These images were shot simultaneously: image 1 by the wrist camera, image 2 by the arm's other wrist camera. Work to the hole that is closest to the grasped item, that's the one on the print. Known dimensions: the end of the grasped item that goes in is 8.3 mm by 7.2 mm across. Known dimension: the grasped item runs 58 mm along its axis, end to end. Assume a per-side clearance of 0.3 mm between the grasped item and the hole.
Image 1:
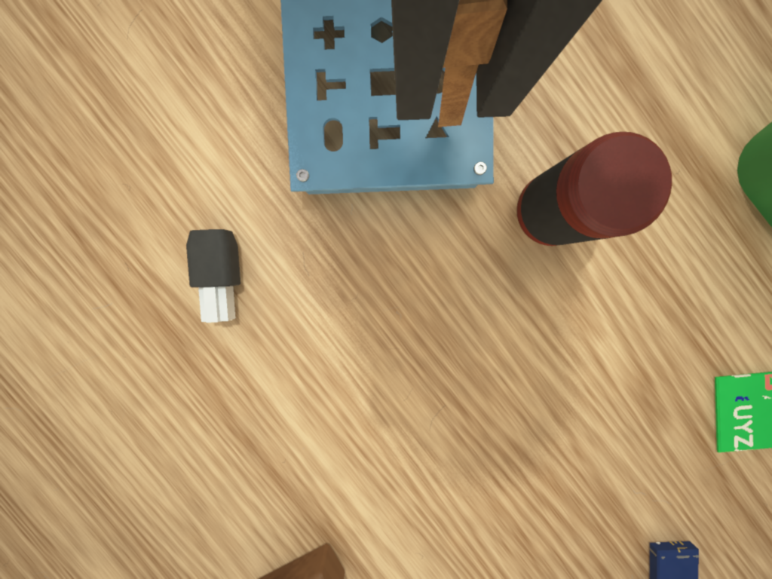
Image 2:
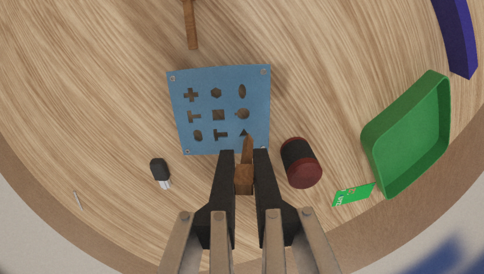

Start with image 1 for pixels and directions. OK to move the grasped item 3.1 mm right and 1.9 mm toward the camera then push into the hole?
No. That move goes the wrong way. Swing the grasped item's back end 5 degrees right, pivoting on its tip. Move the grasped item 3.1 mm left and 1.9 mm toward the camera. Then push it straight in.
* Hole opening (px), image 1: [436, 130]
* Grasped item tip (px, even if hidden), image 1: [449, 120]
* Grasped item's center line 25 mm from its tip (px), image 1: [457, 79]
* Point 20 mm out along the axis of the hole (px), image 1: [445, 103]
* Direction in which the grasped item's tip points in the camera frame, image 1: [0.11, -0.08, 0.99]
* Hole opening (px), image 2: [244, 133]
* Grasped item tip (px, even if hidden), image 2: [248, 137]
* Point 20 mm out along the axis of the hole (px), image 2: [244, 147]
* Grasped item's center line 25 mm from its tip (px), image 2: [246, 155]
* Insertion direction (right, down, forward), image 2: [-0.01, -0.52, 0.85]
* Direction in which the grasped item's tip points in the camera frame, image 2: [0.08, -0.52, 0.85]
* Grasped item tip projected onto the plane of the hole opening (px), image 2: [248, 133]
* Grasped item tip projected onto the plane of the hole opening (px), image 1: [446, 128]
